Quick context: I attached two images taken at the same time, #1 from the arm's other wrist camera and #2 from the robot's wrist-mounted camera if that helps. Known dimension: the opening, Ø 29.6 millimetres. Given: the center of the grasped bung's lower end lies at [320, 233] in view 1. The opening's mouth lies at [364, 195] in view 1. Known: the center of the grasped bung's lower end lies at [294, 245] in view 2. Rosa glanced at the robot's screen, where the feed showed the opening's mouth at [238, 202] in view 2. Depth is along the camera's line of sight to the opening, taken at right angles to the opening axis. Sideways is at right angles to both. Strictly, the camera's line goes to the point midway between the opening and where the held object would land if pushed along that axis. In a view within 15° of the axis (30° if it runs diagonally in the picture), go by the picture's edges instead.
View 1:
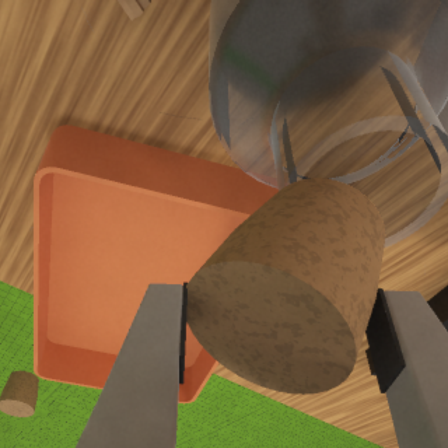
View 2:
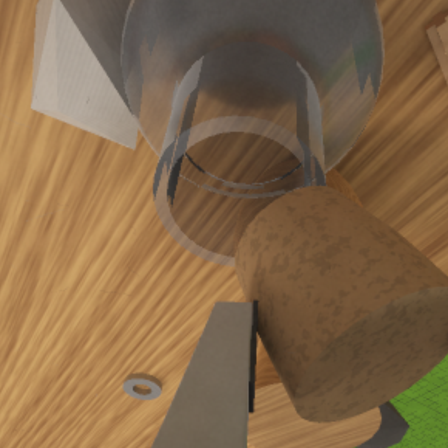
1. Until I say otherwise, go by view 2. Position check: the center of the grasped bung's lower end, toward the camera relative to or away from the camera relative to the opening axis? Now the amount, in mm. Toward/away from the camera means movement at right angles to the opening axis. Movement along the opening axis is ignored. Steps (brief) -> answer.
View 2: leading end at [294, 245], opening at [238, 202]
View 1: leading end at [320, 233], opening at [364, 195]
Let g be the gap along the axis, d the offset away from view 2's camera, and s the offset to the right in view 2
s ≈ 11.2 mm
In view 2 it looks 6.7 mm out along the axis: 0.58 g + 0.81 d - 0.07 s = 6.7
In view 1 it looks 3.8 mm out along the axis: 0.64 g - 0.66 d - 0.4 s = 3.8
Solving: g = 12.9 mm, d = 0.0 mm
So: 0.0 mm
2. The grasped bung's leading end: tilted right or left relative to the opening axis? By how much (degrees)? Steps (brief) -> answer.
Leading end at [294, 245]
20 mm back along its center line: [349, 318]
If it were straight, that would be at [295, 326]
The difference has a component of 55.3 px right
At about 6.12 px/mm, that's 55.3 / 6.12 = 9.0 mm
Its tail end leans asin(9.0 / 20) = 27° that way, so its leading end points left
So: 27 degrees left
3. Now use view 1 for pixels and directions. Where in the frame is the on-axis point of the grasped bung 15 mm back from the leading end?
[293, 279]
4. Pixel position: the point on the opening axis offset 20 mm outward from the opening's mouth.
[384, 259]
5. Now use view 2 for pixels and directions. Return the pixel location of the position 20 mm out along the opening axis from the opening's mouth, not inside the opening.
[232, 270]
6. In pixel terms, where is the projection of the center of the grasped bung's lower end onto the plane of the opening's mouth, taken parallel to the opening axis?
[293, 203]
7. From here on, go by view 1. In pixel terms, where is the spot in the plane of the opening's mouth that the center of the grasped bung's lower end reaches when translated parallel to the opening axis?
[312, 195]
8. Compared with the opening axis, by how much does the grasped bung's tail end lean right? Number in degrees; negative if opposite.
-23
